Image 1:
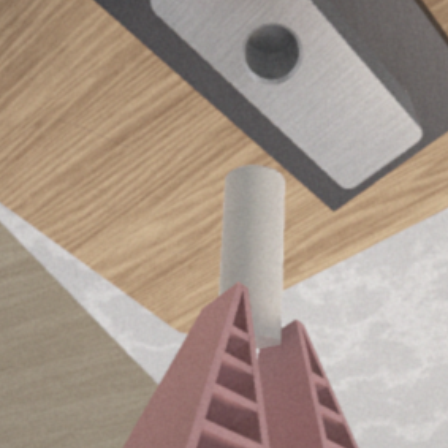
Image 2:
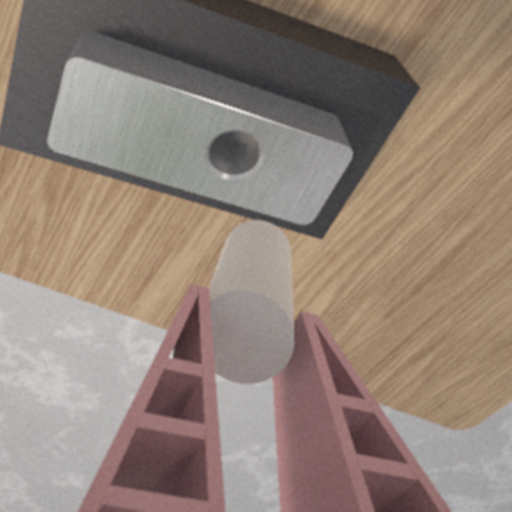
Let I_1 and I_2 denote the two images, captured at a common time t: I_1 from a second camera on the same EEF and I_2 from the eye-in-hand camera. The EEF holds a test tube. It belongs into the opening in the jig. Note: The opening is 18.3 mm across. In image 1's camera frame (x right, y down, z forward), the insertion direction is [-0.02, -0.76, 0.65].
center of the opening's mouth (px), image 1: [271, 55]
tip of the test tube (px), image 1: [255, 178]
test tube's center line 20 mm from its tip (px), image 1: [252, 246]
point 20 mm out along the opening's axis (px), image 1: [273, 85]
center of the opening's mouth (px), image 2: [234, 155]
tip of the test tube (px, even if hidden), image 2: [257, 251]
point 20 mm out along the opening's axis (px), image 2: [237, 189]
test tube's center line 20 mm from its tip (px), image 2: [252, 280]
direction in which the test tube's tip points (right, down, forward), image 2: [0.14, -0.14, 0.98]
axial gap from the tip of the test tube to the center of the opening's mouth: 58 mm
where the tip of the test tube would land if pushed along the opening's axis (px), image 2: [243, 134]
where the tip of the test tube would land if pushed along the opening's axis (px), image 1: [253, 74]
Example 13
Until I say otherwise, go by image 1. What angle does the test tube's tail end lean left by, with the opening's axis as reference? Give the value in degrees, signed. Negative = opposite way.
+4
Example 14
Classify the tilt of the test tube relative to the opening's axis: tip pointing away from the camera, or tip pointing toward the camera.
toward
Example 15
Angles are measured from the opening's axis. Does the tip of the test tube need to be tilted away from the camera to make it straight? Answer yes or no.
yes
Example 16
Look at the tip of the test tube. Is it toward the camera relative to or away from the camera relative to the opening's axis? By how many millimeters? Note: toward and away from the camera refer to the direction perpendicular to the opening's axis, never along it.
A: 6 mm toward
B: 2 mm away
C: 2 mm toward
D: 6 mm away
D
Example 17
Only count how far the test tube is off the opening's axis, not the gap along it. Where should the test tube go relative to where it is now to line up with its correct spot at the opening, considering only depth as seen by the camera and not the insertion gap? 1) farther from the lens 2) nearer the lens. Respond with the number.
2
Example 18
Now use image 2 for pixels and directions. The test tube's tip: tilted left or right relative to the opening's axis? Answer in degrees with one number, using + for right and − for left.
+5
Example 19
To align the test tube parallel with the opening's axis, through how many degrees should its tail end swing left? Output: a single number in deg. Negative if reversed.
-5
